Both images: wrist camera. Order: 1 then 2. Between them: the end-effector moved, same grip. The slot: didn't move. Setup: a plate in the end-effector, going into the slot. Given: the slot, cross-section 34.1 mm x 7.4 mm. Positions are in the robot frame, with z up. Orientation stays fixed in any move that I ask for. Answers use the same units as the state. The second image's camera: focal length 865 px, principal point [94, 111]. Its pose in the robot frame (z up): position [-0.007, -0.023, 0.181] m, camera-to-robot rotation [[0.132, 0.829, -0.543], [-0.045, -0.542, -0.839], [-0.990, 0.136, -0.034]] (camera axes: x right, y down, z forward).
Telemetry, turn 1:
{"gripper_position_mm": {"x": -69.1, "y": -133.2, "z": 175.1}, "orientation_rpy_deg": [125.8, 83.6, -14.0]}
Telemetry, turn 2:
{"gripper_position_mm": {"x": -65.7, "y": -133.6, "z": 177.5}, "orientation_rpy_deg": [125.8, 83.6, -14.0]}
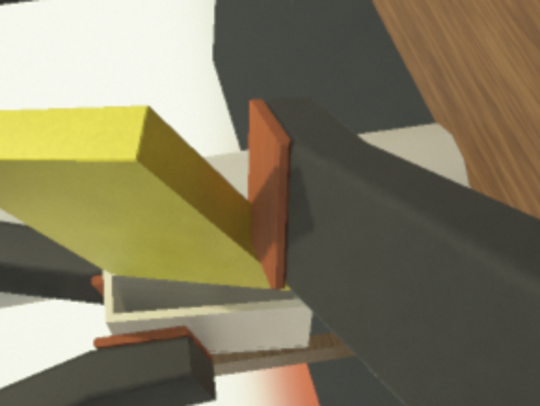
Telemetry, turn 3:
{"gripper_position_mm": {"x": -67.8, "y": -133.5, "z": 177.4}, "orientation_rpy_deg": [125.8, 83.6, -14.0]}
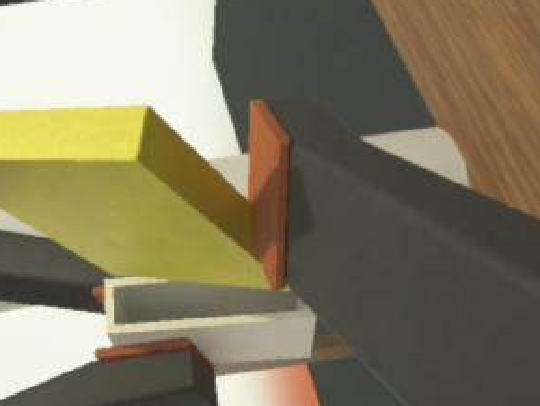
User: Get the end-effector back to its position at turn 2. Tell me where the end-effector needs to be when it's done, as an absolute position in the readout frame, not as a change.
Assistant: {"x": -65.7, "y": -133.6, "z": 177.5}
